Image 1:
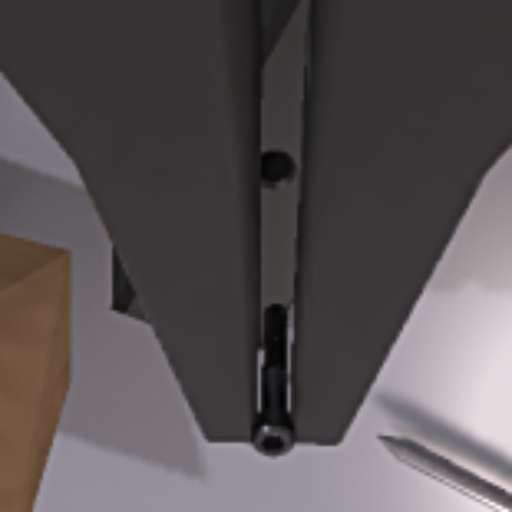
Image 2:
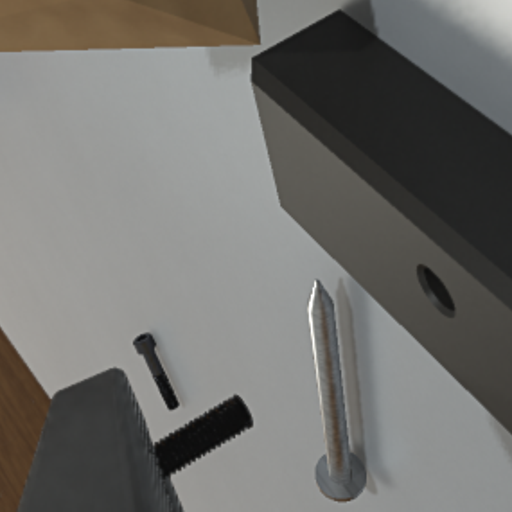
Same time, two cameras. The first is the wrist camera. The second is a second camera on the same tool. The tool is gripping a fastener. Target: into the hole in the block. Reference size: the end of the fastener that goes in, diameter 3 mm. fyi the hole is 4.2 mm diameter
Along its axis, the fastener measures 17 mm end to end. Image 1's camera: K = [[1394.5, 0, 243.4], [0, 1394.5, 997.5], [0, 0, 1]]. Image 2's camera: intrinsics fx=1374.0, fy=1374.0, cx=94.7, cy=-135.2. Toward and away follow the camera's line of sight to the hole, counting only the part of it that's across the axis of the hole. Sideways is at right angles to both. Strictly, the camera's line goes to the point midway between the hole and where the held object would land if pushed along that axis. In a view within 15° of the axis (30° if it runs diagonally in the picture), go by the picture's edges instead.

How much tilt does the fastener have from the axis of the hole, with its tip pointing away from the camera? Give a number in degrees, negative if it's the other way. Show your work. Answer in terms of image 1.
Tip at (276, 313)
10 mm back along its center line: (274, 386)
If it were straight, that would be at (278, 387)
The difference has a component of 1.0 px closer to the camera
At about 6.75 px/mm, that's 1.0 / 6.75 = 0.1 mm
Its back end leans asin(0.1 / 10) = 1° that way, so its tip points farther from the camera
=> +1
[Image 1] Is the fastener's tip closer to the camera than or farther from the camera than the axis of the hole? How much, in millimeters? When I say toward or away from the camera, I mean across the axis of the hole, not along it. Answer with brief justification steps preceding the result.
Image 1: tip at (276, 313), hole at (273, 169)
Image 2: tip at (244, 410), hole at (435, 291)
Let g be the gap along the axis, d the offset away from image 1's camera, and s the offset to the right in image 1
s ≈ 0.0 mm
In image 1 it looks 13.6 mm out along the axis: 0.66 g + 0.75 d = 13.6
In image 2 it looks 18.7 mm out along the axis: 0.94 g + 0.32 d + 0.14 s = 18.7
Solving: g = 19.6 mm, d = 0.9 mm
=> farther, 0.9 mm
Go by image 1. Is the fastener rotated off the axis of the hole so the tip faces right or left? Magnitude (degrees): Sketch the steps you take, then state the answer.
Tip at (276, 313)
10 mm back along its center line: (274, 386)
If it were straight, that would be at (278, 387)
The difference has a component of 3.5 px left
At about 9.3 px/mm, that's 3.5 / 9.3 = 0.4 mm
Its back end leans asin(0.4 / 10) = 2° that way, so its tip points right
=> right, 2 degrees
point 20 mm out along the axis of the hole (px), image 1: (276, 309)
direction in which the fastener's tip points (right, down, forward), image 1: [0.03, -0.95, 0.32]
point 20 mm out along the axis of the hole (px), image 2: (245, 414)
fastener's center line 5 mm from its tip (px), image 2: (193, 440)
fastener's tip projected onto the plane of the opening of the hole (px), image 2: (431, 289)
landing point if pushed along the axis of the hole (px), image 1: (273, 175)
